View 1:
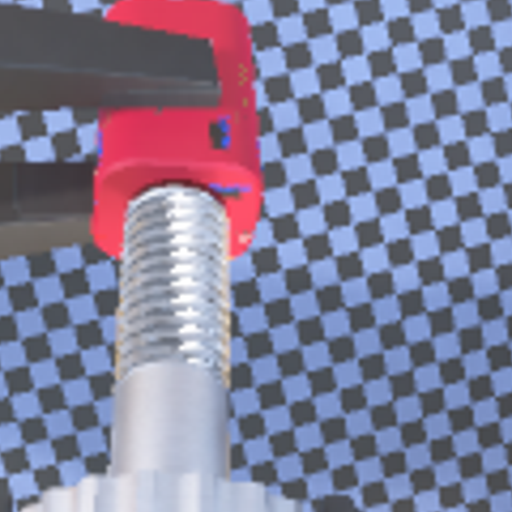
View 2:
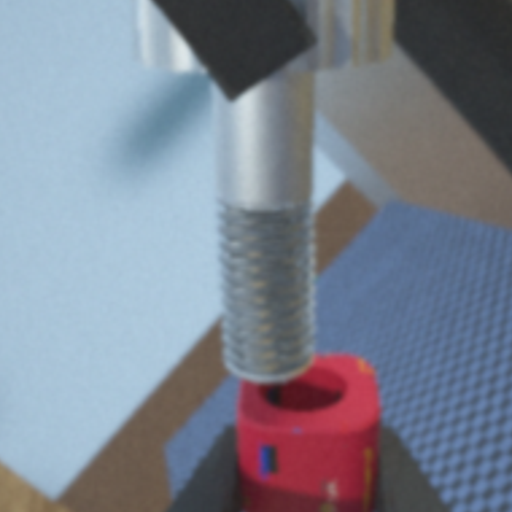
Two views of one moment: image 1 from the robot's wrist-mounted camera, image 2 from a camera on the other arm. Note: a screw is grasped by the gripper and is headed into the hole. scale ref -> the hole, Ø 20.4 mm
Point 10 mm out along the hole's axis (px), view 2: [302, 348]
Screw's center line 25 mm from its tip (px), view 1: [173, 326]
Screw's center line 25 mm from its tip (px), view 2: [266, 255]
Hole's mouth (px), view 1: [176, 213]
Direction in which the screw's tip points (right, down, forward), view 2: [0.00, 0.91, 0.41]

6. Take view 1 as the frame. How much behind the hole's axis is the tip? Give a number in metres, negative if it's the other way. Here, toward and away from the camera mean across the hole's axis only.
-0.0074

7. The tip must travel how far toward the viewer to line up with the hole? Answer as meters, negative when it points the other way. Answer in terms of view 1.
-0.0074
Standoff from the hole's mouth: 0.0075 m
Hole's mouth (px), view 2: [302, 387]

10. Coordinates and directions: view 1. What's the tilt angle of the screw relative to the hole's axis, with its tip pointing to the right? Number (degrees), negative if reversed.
2

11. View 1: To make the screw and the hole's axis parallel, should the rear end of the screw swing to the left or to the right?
Right
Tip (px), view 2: [269, 360]
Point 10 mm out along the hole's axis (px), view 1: [177, 252]
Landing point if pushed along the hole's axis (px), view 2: [270, 389]
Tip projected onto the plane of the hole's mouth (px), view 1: [175, 188]
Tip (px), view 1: [176, 218]
